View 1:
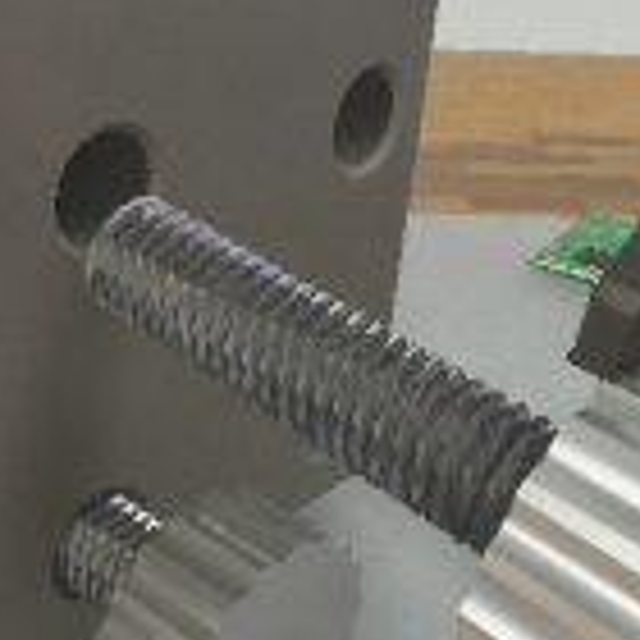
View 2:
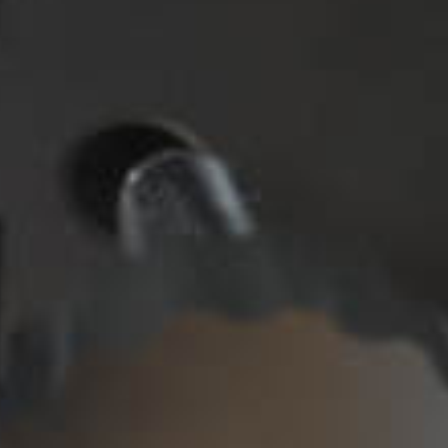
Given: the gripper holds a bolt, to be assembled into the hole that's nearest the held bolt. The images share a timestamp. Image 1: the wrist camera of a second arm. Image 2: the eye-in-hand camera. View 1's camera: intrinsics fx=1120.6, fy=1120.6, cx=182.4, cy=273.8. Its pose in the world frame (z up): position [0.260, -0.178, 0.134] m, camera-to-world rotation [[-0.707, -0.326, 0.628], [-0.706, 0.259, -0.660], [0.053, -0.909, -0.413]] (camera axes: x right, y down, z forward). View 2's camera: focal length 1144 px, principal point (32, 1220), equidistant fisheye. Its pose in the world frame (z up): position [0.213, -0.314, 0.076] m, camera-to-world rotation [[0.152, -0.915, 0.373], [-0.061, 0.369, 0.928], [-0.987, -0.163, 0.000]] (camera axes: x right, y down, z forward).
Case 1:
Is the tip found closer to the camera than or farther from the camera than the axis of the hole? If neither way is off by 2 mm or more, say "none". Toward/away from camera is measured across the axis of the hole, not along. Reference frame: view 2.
none
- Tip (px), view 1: (128, 249)
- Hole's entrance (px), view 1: (111, 194)
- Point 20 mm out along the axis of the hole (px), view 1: (223, 241)
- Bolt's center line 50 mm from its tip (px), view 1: (450, 448)
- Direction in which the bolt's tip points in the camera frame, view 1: [-0.70, -0.43, 0.58]
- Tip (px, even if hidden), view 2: (188, 206)
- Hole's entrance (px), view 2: (137, 184)
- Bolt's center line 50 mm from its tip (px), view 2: (223, 378)
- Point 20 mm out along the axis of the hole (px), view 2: (121, 231)
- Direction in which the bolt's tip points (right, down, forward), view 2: [0.04, -0.93, 0.37]
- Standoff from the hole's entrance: 4.3 mm
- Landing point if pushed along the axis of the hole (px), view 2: (189, 197)
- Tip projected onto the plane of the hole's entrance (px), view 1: (106, 239)

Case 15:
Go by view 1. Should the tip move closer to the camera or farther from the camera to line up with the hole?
Closer

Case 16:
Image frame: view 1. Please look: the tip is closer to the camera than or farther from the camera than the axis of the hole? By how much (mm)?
Farther, 2.6 mm

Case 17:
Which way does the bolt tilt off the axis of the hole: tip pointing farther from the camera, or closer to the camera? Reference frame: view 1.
Closer
